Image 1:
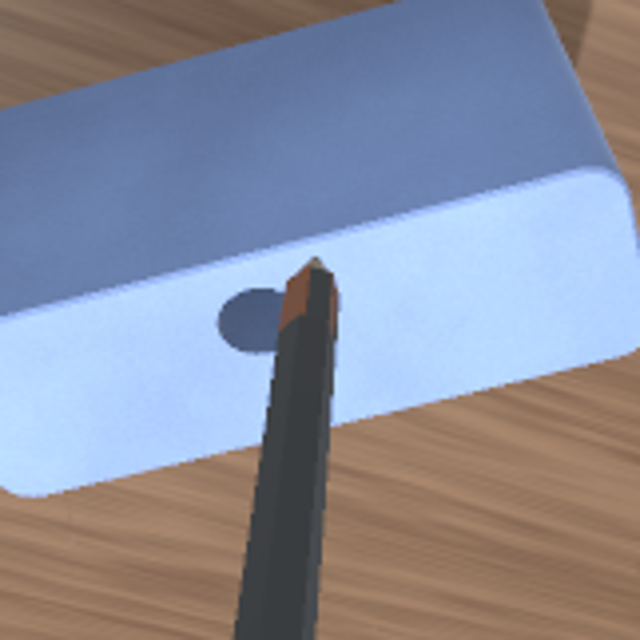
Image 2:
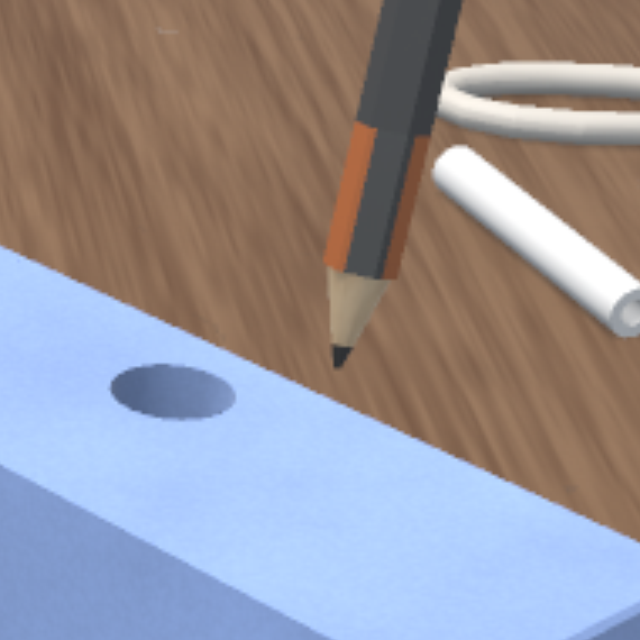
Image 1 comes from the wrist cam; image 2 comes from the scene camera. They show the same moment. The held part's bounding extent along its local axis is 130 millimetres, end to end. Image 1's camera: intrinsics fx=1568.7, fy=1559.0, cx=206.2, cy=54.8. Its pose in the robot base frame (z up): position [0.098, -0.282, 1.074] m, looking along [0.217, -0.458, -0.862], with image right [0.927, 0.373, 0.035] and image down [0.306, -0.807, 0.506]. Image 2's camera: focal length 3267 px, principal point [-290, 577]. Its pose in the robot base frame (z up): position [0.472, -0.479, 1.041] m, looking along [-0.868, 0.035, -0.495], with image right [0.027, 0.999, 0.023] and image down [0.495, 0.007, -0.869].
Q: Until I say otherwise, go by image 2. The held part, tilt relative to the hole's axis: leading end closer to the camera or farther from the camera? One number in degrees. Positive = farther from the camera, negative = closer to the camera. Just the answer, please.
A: -14
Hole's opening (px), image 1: [260, 321]
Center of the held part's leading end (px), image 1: [316, 258]
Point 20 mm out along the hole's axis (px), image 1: [269, 414]
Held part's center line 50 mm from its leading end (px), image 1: [296, 441]
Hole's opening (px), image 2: [172, 391]
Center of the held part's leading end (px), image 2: [336, 368]
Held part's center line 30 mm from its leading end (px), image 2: [404, 81]
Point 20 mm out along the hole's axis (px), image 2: [191, 214]
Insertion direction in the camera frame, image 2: [-0.02, 0.87, 0.49]
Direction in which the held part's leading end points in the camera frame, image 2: [-0.17, 0.94, 0.28]
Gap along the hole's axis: 3.6 mm
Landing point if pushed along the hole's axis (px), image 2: [332, 399]
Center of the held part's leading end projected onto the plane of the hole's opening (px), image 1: [313, 242]
